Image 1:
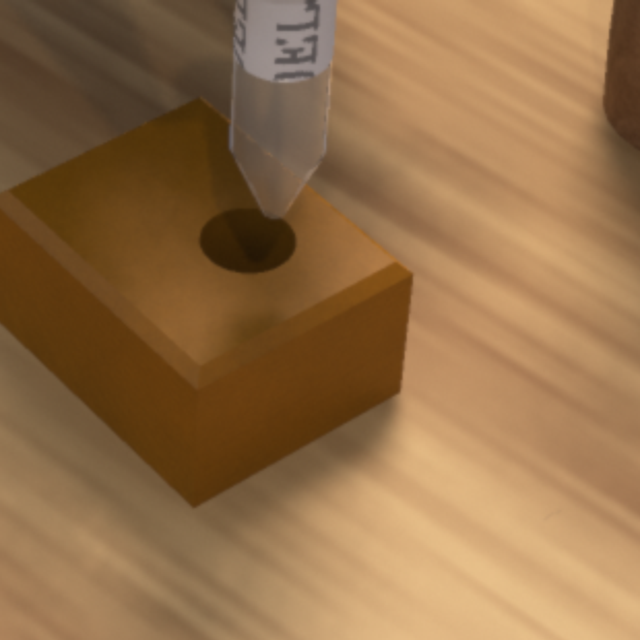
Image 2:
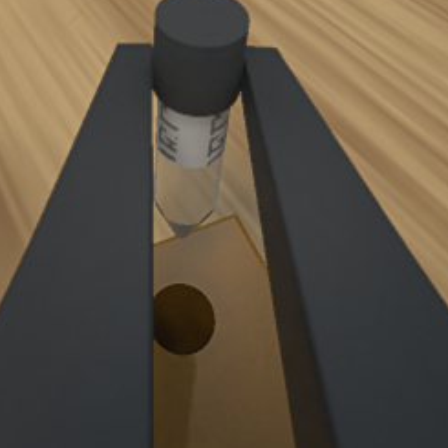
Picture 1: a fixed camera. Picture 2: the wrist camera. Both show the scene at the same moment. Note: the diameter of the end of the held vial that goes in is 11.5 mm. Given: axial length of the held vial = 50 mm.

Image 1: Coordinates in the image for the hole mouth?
(247, 240)
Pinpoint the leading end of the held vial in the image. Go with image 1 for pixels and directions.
(274, 210)
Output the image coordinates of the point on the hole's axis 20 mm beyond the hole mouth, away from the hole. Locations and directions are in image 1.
(253, 118)
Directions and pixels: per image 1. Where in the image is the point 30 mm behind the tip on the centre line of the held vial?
(285, 12)
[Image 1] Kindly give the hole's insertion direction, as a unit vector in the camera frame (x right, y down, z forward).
[-0.03, 0.65, 0.76]
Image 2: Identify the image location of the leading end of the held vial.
(181, 231)
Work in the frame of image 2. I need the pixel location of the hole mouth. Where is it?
(181, 317)
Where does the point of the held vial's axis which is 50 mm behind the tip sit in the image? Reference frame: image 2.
(202, 16)
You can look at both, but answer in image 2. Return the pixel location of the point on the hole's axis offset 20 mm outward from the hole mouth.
(188, 251)
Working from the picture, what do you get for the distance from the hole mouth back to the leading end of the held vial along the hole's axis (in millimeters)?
12.4 mm
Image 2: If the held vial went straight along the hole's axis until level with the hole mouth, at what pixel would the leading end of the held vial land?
(178, 270)
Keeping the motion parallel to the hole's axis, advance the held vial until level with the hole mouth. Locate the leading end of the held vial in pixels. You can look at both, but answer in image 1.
(269, 285)
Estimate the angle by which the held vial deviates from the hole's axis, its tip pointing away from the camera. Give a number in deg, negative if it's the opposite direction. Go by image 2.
0
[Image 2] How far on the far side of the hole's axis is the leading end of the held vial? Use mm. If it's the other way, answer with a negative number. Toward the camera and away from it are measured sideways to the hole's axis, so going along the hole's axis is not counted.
8.6
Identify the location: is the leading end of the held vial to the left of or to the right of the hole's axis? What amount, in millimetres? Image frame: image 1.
Right, 3.1 mm
